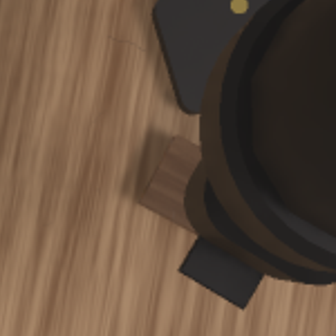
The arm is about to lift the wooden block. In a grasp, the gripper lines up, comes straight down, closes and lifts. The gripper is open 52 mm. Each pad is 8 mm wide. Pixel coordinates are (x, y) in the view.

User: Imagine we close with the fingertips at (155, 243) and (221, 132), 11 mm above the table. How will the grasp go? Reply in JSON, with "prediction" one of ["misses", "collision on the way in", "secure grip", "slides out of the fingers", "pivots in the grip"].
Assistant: {"prediction": "secure grip"}
